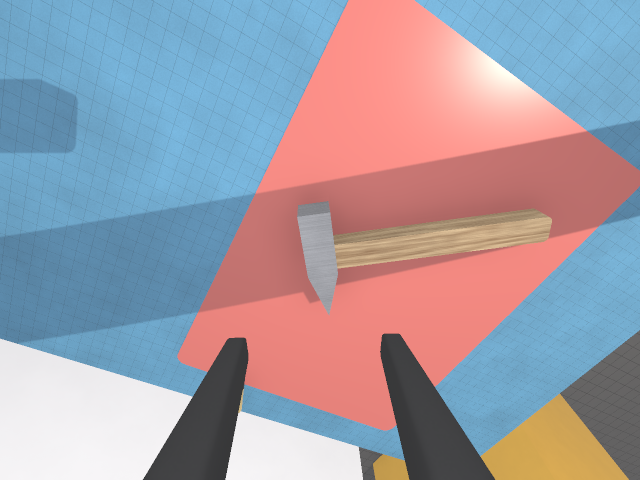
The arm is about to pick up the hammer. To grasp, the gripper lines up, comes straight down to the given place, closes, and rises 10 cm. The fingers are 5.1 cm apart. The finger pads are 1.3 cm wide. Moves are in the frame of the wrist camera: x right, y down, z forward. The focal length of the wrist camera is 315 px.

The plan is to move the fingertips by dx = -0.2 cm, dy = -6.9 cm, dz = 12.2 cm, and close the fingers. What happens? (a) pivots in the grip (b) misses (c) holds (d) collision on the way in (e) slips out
c
